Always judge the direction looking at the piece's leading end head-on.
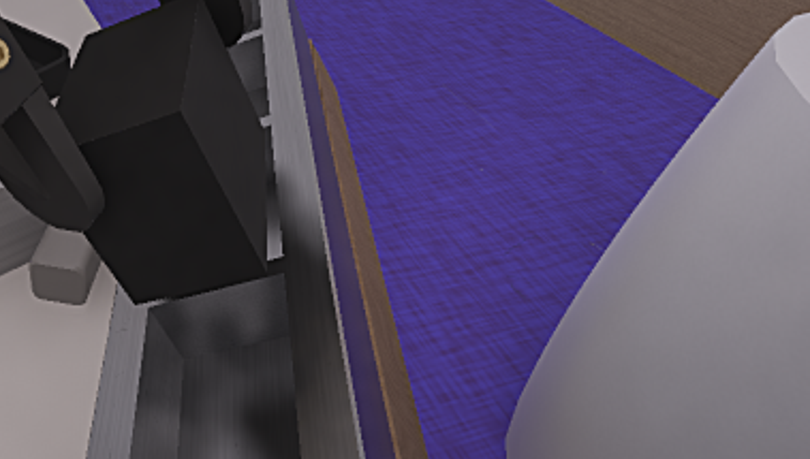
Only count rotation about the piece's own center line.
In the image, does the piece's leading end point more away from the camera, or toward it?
Away
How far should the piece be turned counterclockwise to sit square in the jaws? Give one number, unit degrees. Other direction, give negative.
28
